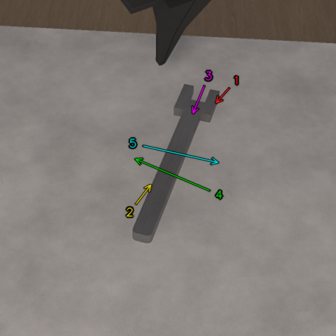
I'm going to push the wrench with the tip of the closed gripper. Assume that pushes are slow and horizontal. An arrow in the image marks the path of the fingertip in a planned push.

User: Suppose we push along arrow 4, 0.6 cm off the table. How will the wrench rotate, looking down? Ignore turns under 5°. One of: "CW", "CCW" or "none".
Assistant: CW
